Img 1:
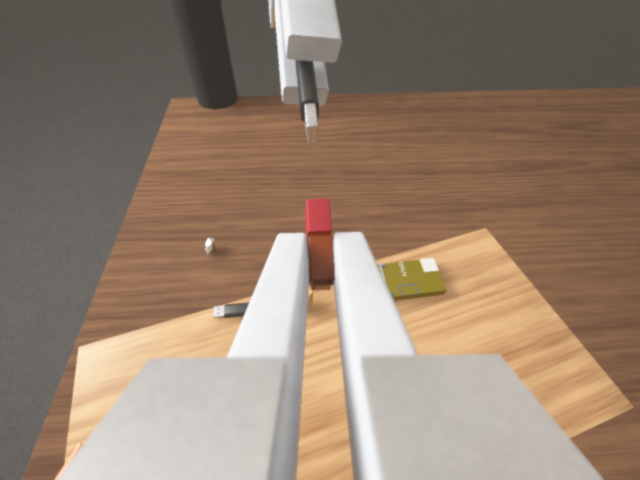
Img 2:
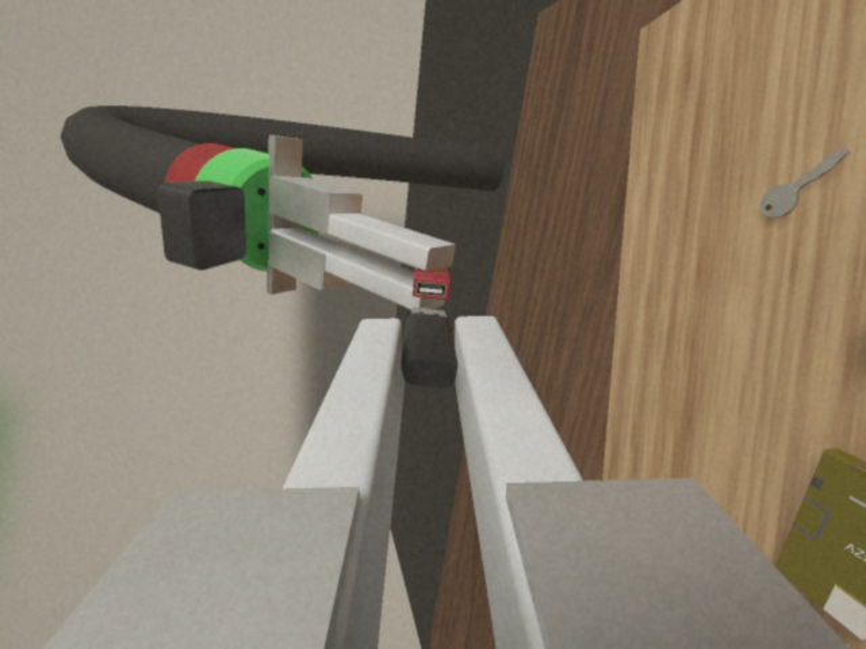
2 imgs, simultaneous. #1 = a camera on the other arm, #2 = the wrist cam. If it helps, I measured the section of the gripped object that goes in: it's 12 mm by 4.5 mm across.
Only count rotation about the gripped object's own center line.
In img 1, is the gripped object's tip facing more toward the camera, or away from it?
Toward
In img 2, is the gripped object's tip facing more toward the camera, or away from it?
Away
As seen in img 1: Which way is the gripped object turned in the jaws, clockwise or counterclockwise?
Counterclockwise
